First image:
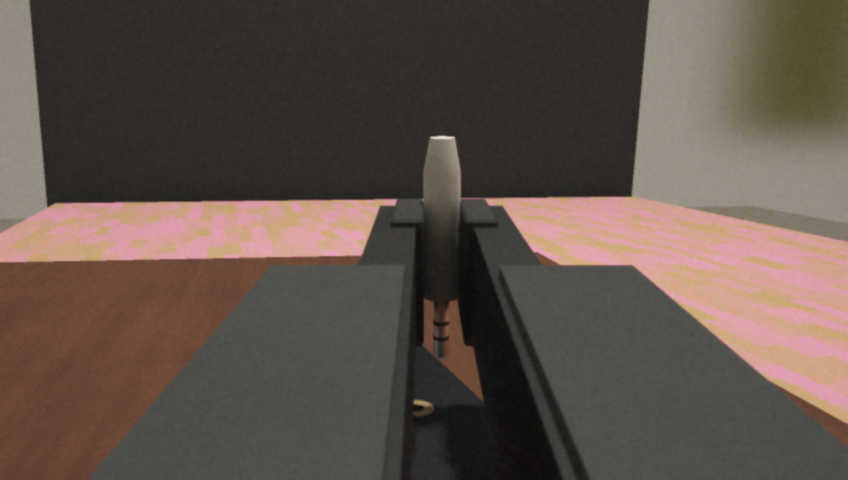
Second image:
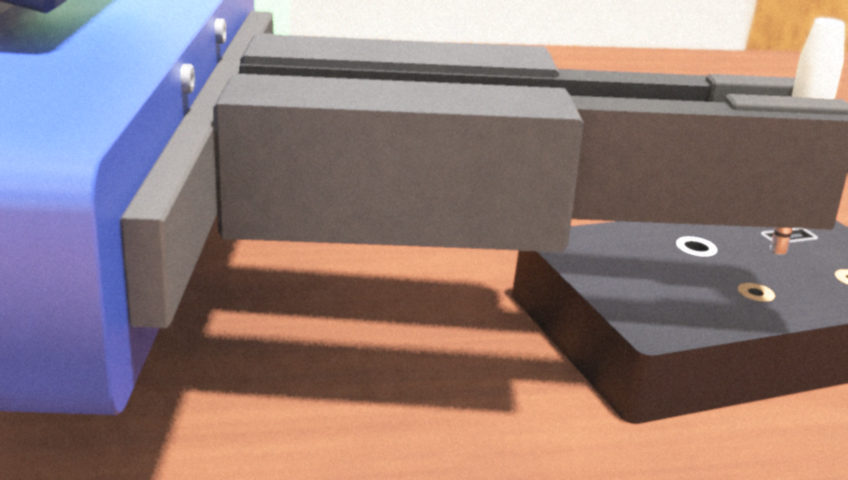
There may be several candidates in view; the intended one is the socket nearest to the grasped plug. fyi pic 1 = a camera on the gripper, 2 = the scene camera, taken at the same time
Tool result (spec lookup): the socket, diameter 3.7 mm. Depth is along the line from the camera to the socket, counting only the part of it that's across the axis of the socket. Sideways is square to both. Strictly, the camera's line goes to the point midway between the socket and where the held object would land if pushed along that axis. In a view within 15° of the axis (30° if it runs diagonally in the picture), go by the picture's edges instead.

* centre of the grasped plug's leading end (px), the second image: (778, 252)

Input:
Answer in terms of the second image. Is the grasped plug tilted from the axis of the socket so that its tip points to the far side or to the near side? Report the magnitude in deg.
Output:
0 degrees

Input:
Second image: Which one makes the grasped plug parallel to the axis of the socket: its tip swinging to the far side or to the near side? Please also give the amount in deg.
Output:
0 degrees

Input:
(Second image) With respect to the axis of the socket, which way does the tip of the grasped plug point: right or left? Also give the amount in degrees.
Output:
right, 3 degrees
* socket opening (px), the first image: (416, 408)
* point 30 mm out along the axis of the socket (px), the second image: (791, 166)
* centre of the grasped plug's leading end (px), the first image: (440, 356)
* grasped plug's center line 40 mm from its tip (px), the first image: (442, 177)
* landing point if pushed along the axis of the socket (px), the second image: (763, 304)
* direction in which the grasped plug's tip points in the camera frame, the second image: [-0.05, 0.90, 0.43]

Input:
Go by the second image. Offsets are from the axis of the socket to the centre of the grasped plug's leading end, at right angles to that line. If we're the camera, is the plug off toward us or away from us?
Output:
toward us
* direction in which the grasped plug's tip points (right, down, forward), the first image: [0.00, 0.97, 0.23]
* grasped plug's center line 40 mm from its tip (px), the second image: (819, 65)
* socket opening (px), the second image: (756, 292)
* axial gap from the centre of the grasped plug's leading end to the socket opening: 12.5 mm
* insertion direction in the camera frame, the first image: [-0.03, 0.98, 0.19]

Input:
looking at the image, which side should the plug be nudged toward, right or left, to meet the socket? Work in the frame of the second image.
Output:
left
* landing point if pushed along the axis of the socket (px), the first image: (439, 408)
